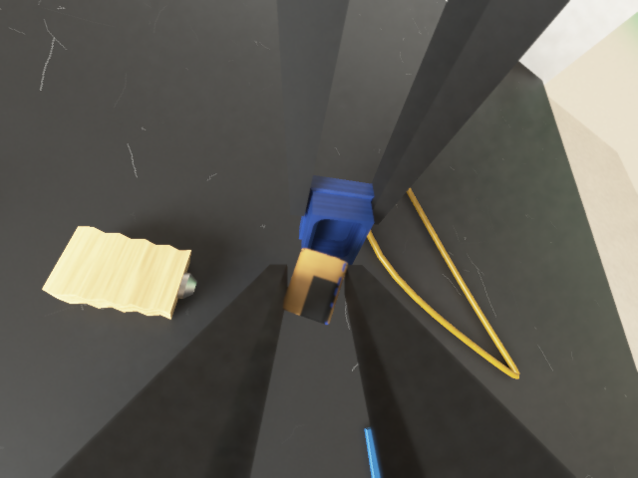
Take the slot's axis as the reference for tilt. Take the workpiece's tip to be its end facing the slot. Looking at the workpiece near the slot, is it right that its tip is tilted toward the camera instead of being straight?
Yes

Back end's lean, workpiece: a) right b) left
b

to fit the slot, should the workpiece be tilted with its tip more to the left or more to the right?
left

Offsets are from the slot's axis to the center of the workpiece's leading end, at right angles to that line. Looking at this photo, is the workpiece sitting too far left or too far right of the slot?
It's sitting too far left.

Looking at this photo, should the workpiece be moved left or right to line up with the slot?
It should be moved right.

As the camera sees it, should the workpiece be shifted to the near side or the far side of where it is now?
the far side
